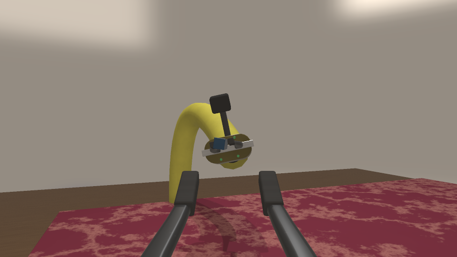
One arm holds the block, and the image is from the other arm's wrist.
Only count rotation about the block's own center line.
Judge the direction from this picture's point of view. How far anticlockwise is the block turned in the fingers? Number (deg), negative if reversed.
-20

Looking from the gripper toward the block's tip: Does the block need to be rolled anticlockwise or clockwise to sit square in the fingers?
clockwise

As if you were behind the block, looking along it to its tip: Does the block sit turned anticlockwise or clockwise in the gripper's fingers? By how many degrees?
anticlockwise, 20°
